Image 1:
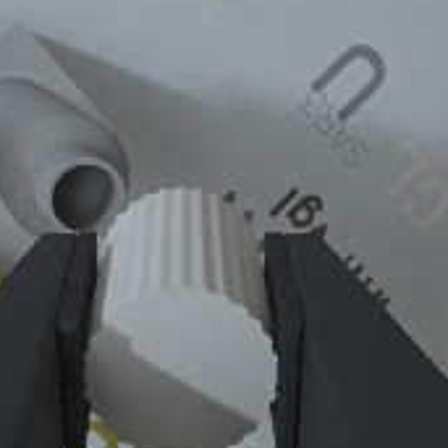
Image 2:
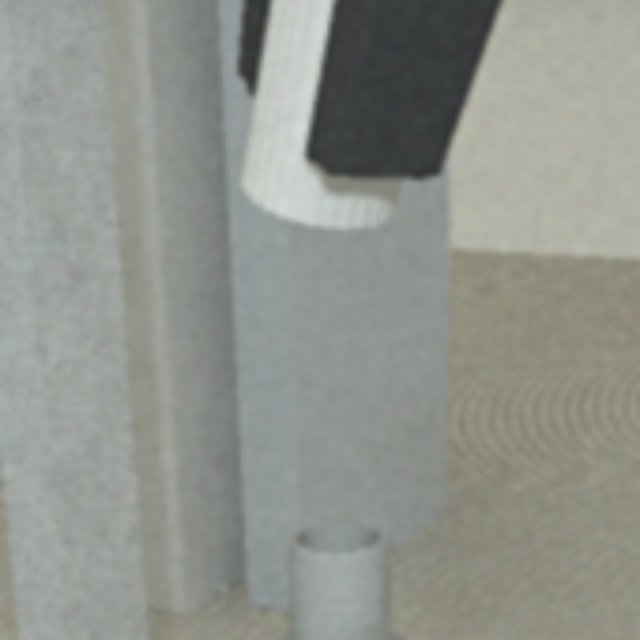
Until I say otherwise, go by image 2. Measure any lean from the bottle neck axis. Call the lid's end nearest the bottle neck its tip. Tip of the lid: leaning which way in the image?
Left
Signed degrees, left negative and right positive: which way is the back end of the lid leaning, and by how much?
+13°
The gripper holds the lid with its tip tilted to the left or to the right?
The tip is tilted to the left.
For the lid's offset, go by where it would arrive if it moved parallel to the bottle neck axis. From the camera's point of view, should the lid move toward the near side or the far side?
Toward the near side.
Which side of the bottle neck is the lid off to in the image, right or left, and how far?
Left, 1 mm
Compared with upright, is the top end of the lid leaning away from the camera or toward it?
toward
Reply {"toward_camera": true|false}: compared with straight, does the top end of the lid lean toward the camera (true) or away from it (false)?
{"toward_camera": true}
